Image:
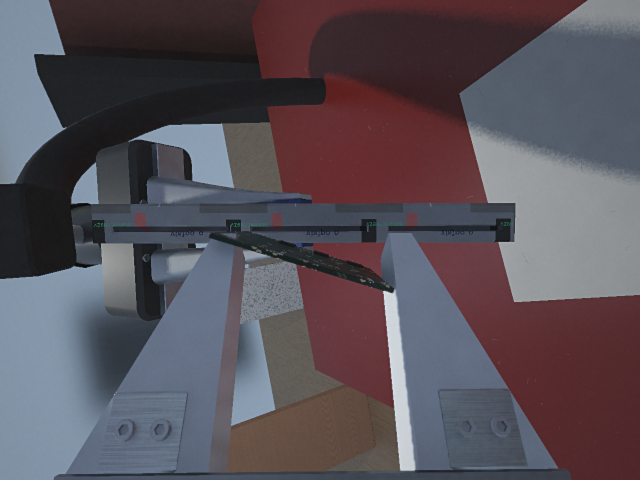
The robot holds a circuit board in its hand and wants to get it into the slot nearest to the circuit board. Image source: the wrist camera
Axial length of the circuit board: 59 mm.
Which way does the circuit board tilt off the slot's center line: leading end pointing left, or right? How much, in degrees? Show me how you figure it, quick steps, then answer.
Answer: Leading end at [308, 251]
50 mm back along its center line: [303, 260]
If it were straight, that would be at [306, 260]
The difference has a component of 3.2 px left
At about 3.26 px/mm, that's 3.2 / 3.26 = 1.0 mm
Its tail end leans asin(1.0 / 50) = 1° that way, so its leading end points right
Answer: Right, 1 degree
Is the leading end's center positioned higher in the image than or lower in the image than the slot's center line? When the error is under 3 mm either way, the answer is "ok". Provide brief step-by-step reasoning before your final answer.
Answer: Leading end at [308, 251], slot at [309, 228]
Gap along the axis ≈ 18.7 mm
Pushed straight in, it lands at [308, 248]
Its miss has a component of 20.2 px down in the image
Scale that way ≈ 2.07 px/mm
Offset = 20.2 / 2.07 = 9.8 mm
Answer: Lower
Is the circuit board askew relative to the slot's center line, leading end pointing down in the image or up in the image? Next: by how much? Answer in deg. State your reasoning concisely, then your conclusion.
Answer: Leading end at [308, 251]
50 mm back along its center line: [303, 260]
If it were straight, that would be at [306, 260]
The difference has a component of 0.1 px down in the image
At about 3.24 px/mm, that's 0.1 / 3.24 = 0.0 mm
Its tail end leans asin(0.0 / 50) = 0° that way
Answer: 0 degrees
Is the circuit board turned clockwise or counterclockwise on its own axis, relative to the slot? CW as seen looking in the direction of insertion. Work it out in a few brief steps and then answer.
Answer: Across its leading end, its midline runs from [249, 233] to [366, 269]
Matched to the slot, that would run from [247, 251] to [369, 251]
So it's rolled about 17° clockwise
Answer: Clockwise
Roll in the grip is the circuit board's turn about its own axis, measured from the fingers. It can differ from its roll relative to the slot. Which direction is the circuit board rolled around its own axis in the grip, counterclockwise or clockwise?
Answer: Clockwise
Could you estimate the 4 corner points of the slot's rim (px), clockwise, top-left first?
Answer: [251, 226], [367, 225], [367, 231], [251, 231]
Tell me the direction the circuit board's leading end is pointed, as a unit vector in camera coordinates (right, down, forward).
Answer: [0.01, -0.07, 1.00]
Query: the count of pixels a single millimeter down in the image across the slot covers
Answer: 2.1
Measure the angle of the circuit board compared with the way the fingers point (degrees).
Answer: 57 degrees
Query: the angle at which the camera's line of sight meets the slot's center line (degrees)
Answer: 1 degree
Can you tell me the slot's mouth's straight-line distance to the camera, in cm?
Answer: 18.8 cm
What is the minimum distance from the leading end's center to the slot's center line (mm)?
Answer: 9.7 mm
